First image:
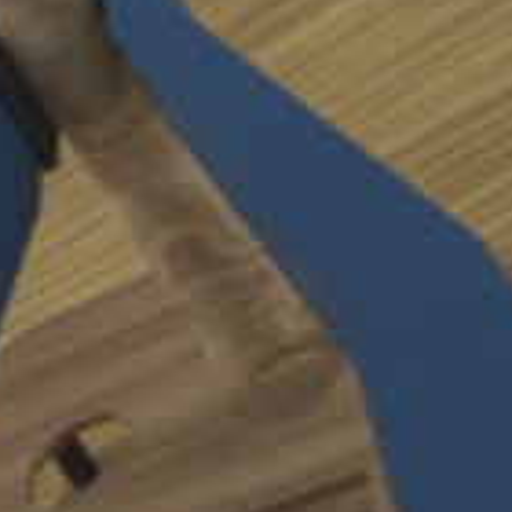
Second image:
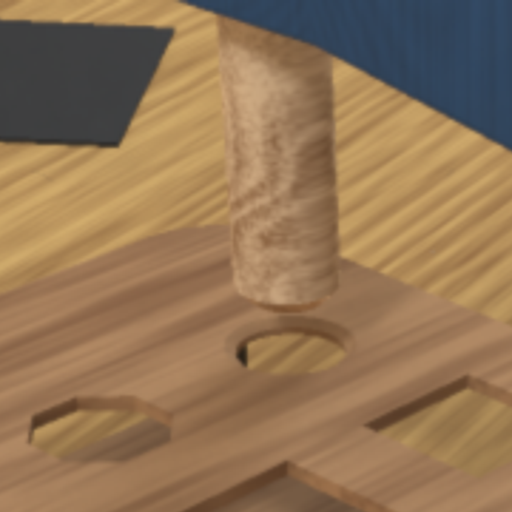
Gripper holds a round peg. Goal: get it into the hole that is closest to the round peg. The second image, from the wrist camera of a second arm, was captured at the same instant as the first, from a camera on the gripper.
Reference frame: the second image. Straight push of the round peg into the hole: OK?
Yes. It's lined up and straight, so slide it straight in.
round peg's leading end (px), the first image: [262, 342]
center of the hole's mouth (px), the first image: [286, 376]
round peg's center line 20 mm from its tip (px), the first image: [178, 212]
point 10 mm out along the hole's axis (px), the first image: [246, 314]
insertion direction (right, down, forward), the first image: [0.50, 0.81, 0.31]
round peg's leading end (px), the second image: [288, 298]
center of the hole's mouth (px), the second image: [290, 344]
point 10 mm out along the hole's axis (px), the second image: [286, 262]
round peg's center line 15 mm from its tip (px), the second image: [281, 170]
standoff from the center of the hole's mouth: 5.8 mm
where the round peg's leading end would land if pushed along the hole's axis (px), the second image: [290, 345]
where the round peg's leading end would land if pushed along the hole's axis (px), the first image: [285, 378]
